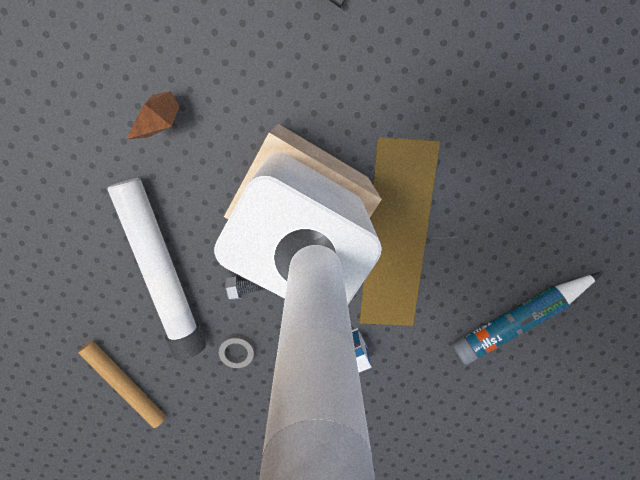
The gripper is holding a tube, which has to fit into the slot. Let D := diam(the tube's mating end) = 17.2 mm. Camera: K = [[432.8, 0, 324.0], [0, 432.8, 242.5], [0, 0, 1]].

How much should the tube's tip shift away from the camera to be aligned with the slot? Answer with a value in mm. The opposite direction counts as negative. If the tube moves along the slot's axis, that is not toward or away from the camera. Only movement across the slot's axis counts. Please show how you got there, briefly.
Tip at [315, 268], slot at [305, 258]
Gap along the axis ≈ 0.1 mm
Pushed straight in, it lands at [315, 268]
Its miss has a component of 9.4 px further from the camera
Scale that way ≈ 2.83 px/mm
Offset = 9.4 / 2.83 = 3.3 mm
Final answer: -3.3
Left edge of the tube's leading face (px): [292, 268]
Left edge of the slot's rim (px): [274, 258]
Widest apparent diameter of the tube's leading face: 47 px
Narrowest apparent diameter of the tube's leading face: 43 px
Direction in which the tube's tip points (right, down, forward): [-0.02, -0.33, 0.94]
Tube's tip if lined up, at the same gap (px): [305, 258]
